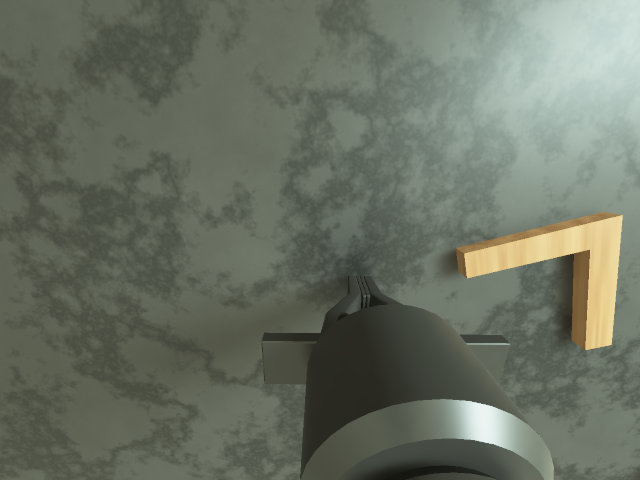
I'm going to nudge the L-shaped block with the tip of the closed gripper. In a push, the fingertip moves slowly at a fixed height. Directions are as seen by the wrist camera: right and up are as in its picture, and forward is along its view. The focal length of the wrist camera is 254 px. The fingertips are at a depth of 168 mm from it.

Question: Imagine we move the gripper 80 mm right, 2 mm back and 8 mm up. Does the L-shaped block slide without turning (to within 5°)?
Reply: Yes

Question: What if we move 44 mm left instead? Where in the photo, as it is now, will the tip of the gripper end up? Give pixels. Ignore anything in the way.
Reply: (292, 285)
